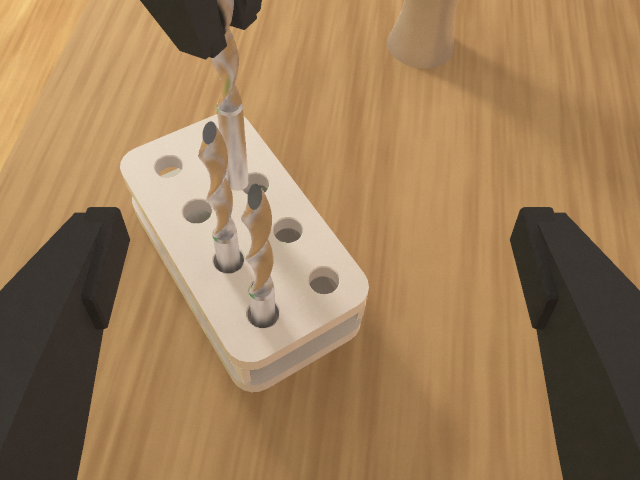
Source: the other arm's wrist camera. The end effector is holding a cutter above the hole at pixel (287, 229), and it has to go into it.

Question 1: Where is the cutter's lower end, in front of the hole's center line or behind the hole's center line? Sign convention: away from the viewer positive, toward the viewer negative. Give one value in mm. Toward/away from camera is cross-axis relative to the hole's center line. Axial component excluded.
16.0

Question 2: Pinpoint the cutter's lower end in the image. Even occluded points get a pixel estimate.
(237, 183)

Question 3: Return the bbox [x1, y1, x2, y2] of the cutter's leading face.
[228, 175, 246, 190]

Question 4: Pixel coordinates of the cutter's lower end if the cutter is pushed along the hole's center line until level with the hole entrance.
(239, 198)

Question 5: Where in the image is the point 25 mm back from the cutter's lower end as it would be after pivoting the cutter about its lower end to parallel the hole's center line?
(233, 139)

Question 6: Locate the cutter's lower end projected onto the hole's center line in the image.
(288, 214)
